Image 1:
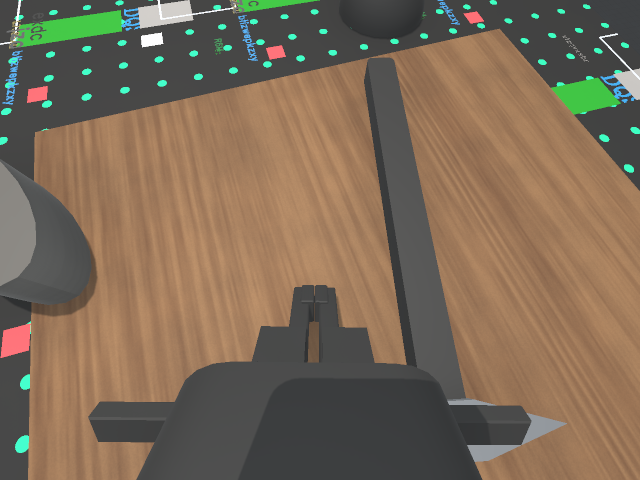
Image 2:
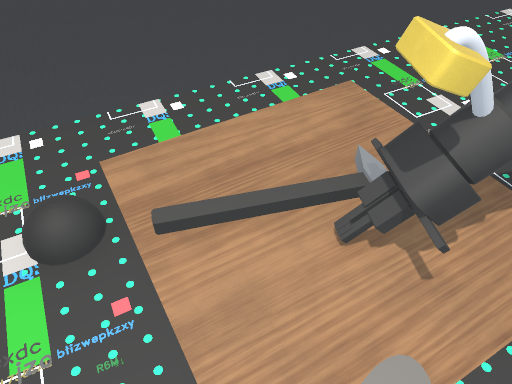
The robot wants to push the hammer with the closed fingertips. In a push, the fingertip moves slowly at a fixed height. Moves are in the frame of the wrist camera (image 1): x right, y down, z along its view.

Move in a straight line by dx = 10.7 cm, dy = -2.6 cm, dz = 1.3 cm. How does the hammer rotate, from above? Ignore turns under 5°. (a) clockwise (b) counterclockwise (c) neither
a

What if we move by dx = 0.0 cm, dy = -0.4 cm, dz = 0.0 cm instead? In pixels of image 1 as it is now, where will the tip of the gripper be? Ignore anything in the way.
[314, 287]

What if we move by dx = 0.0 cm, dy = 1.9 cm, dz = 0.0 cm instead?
[314, 330]

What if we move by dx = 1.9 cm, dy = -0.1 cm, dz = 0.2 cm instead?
[350, 292]
